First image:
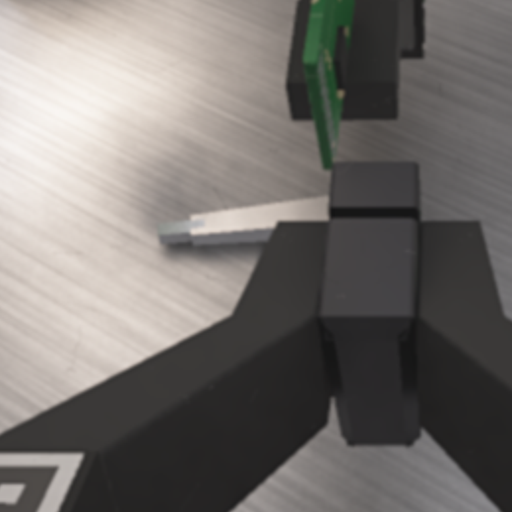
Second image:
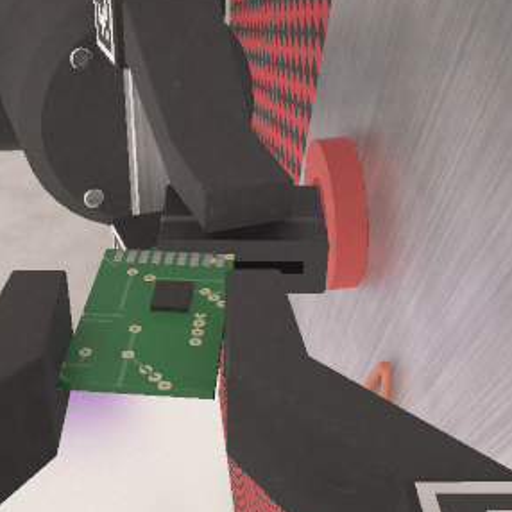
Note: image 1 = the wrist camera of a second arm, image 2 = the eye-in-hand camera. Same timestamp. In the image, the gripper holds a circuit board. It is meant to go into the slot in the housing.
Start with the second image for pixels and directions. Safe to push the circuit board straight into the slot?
No. Tilt the circuit board's rear end 4° right and 2° to the near side, pivoting on its tip. Shift the circuit board 12 mm right and 7 mm to the far side. Then slide it straight in.

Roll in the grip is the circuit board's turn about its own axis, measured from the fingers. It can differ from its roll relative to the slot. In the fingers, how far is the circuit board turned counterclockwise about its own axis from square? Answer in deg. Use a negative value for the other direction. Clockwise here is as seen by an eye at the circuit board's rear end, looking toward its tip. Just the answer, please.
0
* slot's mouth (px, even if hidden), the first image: (382,237)
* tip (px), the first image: (319,121)
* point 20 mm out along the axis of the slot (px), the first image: (387,129)
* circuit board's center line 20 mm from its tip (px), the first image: (334,11)
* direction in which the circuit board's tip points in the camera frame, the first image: [-0.04, 0.86, -0.51]
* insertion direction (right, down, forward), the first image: [-0.01, 0.82, -0.57]
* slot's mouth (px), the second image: (242,267)
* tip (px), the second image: (170,255)
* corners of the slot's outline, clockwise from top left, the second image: (181,260), (304,261), (303,273), (181,272)
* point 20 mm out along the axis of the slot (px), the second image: (243,332)
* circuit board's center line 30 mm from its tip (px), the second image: (139,374)
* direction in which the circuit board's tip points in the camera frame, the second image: [0.11, -0.61, 0.79]
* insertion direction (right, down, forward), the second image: [0.04, -0.59, 0.81]
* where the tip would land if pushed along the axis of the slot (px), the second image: (173,226)
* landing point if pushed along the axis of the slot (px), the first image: (313,178)
